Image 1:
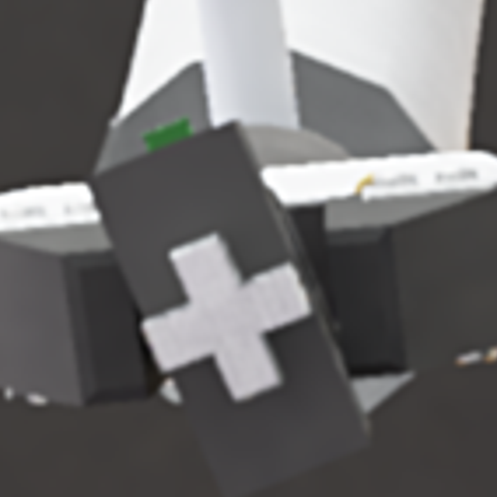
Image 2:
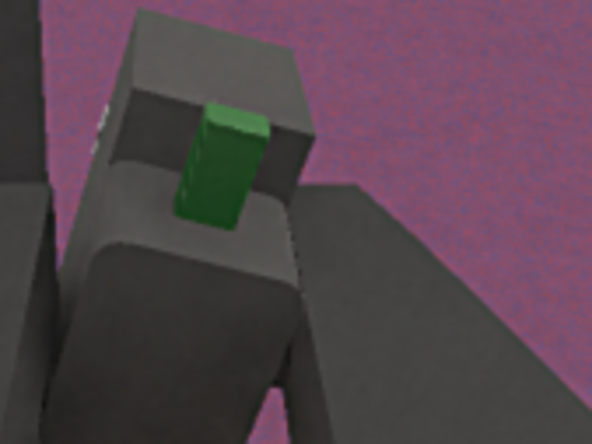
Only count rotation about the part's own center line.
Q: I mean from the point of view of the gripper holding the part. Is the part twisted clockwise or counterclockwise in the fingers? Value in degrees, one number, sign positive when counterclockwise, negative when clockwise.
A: -16.3
